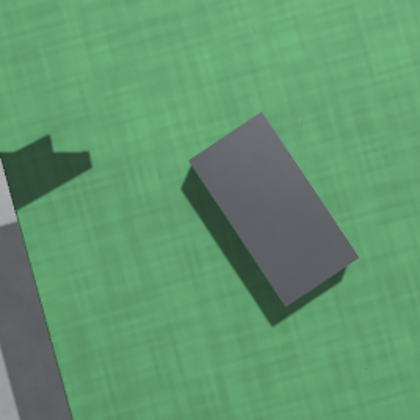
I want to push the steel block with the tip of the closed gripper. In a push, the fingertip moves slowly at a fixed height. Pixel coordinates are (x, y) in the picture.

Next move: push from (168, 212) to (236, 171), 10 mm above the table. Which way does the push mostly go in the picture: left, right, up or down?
right

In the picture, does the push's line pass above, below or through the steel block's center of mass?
Above it

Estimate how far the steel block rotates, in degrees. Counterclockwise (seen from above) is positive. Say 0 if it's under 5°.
-21
